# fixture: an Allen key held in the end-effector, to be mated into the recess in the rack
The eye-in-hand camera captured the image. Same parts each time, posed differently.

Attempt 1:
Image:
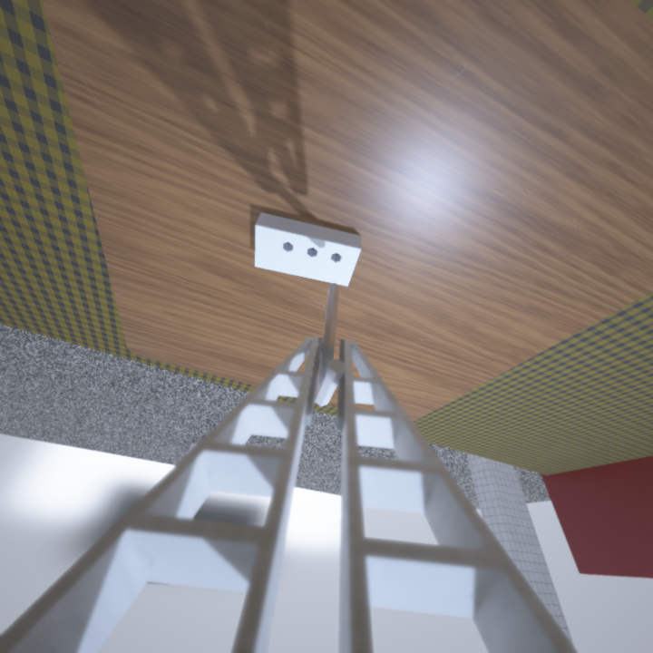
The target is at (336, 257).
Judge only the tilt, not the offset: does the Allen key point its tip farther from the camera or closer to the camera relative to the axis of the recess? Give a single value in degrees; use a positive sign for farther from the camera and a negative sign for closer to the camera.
0
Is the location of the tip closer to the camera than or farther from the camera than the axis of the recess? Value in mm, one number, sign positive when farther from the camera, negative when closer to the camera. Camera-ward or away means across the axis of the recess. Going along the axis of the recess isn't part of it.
0.1
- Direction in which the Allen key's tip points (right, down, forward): [0.08, -0.75, 0.65]

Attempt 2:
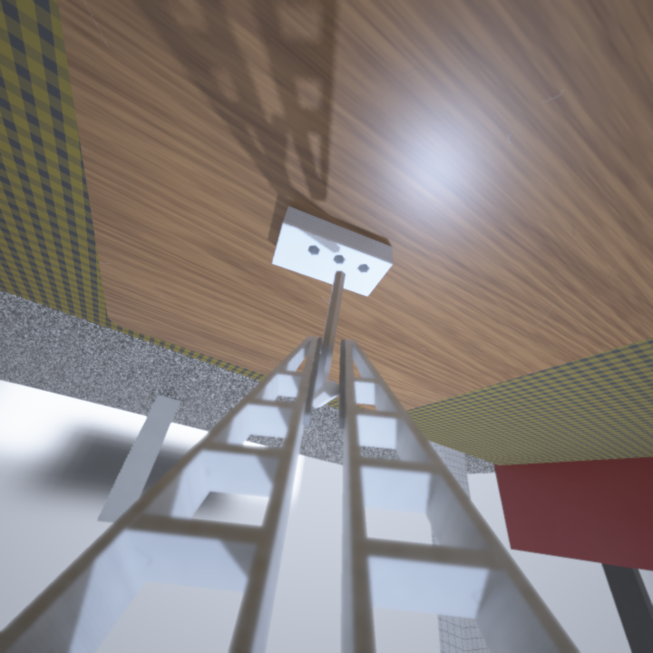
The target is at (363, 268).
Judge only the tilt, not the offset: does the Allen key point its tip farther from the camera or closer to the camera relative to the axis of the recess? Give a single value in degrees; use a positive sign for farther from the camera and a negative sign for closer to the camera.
-8
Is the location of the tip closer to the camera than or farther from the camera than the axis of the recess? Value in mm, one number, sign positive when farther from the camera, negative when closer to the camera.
-6.5
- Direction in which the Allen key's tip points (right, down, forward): [0.16, -0.88, 0.44]

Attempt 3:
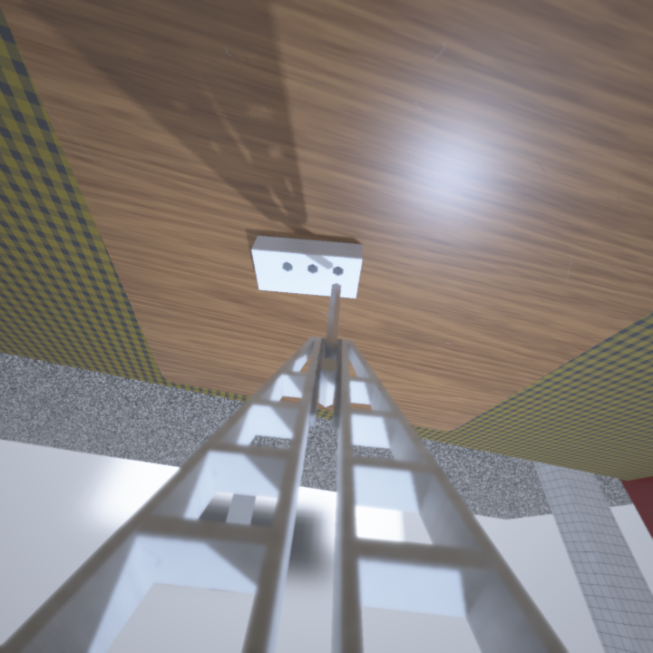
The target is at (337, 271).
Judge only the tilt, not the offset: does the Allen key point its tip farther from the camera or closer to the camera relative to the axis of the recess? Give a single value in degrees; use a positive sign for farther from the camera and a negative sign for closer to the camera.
0
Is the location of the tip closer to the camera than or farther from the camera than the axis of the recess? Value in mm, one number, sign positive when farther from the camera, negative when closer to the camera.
0.0
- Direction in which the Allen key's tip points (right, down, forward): [0.08, -0.75, 0.65]

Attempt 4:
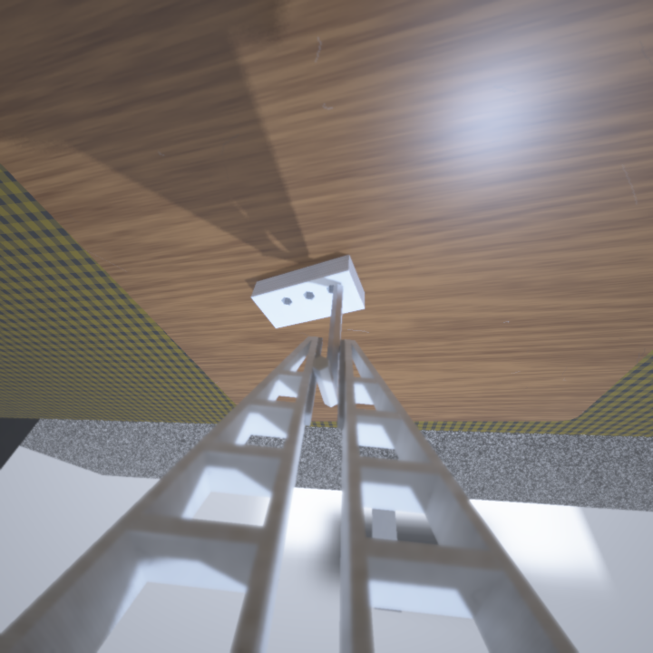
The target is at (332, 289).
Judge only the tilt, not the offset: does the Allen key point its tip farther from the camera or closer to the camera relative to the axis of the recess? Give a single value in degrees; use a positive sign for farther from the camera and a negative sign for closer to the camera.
1
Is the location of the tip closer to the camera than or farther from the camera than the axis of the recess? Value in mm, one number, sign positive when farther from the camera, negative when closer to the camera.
-3.3
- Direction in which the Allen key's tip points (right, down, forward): [0.08, -0.74, 0.66]

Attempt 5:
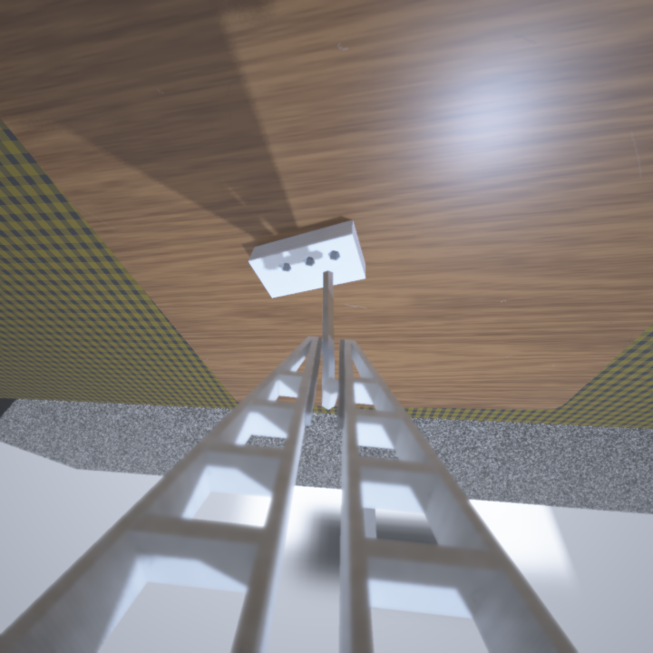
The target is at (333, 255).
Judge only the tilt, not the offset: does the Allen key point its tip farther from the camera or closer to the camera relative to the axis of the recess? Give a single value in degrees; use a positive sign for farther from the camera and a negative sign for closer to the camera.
-13
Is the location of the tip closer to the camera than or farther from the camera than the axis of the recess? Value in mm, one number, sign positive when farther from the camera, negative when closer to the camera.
1.6
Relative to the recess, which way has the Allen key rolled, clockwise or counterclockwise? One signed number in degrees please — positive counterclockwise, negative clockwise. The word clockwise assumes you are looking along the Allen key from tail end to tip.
-21
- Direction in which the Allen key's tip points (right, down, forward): [0.00, -0.89, 0.46]

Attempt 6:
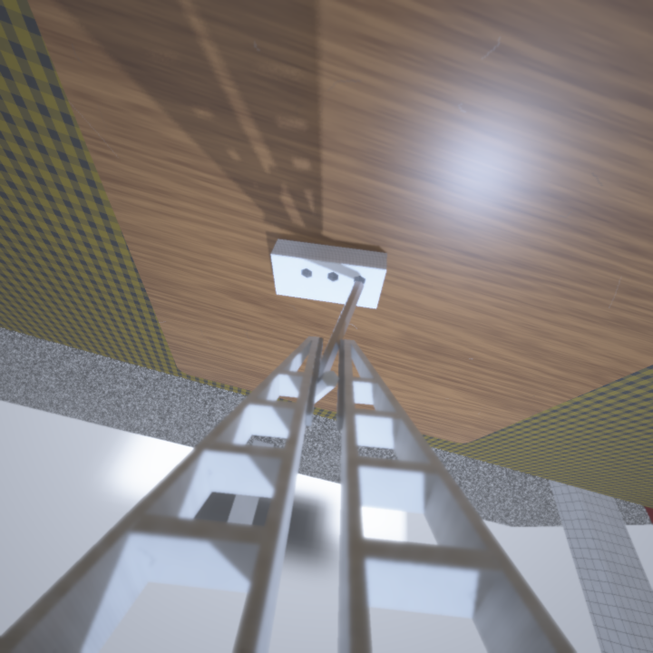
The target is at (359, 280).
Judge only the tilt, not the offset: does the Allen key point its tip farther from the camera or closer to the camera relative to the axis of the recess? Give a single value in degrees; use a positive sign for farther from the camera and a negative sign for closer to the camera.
-4
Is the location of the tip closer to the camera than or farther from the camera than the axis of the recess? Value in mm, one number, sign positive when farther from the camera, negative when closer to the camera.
-1.7
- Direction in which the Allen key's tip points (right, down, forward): [0.35, -0.76, 0.54]
